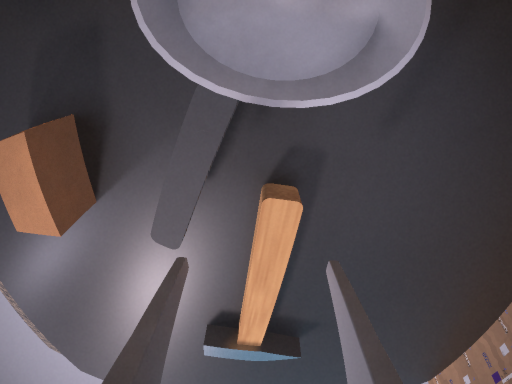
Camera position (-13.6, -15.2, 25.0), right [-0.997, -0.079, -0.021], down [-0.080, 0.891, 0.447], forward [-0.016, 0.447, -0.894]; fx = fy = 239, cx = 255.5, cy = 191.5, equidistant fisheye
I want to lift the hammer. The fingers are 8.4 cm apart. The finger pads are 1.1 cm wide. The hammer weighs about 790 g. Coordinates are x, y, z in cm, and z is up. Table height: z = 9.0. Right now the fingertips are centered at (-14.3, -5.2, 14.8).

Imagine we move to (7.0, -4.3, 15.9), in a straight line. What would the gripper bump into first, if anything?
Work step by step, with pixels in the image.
Path of the gripper's tip: (257, 266) to (10, 238)
Height above the table: 5.8 cm to 6.9 cm
Nothing is in the way.
Answer: Nothing
